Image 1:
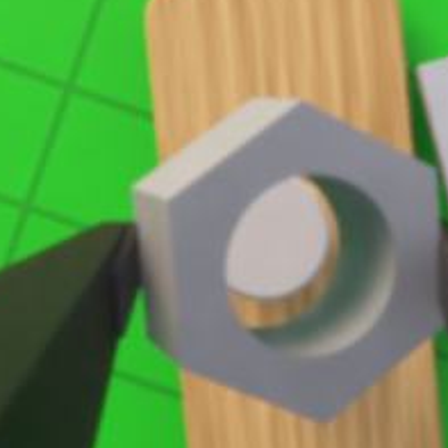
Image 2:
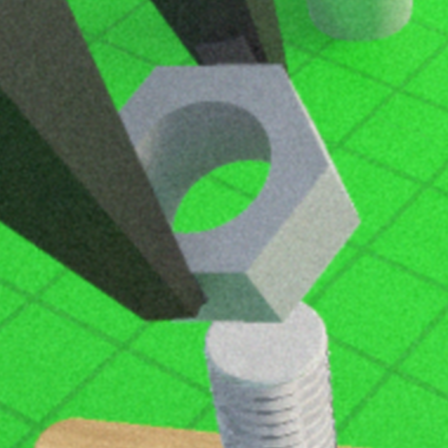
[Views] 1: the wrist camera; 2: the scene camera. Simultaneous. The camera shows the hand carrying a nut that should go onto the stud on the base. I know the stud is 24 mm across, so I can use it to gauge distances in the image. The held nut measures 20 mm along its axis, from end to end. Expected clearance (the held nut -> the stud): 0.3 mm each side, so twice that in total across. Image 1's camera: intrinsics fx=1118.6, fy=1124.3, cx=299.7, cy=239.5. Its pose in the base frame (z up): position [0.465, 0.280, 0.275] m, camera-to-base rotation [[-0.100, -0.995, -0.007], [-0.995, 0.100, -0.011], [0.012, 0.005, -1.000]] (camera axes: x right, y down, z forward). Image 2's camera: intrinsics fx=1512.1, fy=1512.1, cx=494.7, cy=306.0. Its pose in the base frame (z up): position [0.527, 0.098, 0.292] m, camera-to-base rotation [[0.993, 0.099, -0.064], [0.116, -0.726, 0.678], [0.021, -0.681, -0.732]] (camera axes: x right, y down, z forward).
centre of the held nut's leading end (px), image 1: (263, 246)
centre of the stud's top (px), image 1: (265, 235)
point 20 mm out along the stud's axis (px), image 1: (262, 235)
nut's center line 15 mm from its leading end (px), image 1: (299, 260)
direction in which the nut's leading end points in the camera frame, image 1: [-0.36, -0.12, 0.92]
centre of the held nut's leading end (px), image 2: (239, 222)
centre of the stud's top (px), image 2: (265, 337)
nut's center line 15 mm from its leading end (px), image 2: (210, 181)
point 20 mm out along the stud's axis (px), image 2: (255, 263)
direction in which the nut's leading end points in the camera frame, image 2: [0.17, 0.40, 0.90]
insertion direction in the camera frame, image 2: [-0.02, 0.68, 0.73]
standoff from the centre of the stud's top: 30 mm
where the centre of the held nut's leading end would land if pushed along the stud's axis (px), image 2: (255, 337)
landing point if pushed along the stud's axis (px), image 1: (267, 244)
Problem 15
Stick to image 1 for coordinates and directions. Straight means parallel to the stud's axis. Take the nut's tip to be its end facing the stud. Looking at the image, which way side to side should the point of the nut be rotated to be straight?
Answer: Right
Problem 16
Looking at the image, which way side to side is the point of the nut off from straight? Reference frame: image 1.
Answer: Left
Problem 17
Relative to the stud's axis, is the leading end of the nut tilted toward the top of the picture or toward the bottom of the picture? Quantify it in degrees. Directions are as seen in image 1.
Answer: 7° up
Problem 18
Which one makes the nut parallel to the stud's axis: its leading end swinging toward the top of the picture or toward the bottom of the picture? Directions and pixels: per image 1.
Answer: down
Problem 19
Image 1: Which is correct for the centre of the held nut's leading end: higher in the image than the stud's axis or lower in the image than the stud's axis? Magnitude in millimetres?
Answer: 2 mm lower
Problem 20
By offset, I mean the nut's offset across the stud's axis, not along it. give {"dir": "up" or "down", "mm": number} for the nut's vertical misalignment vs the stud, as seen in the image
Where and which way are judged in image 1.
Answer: {"dir": "down", "mm": 2}
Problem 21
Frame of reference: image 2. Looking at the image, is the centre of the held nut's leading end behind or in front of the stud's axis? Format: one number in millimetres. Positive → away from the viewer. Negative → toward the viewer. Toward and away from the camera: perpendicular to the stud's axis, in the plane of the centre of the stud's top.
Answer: 0
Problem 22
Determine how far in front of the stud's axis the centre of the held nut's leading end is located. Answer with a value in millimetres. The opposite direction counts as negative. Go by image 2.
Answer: 0
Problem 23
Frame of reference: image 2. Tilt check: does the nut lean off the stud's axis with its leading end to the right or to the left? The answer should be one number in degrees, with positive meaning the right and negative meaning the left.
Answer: 15
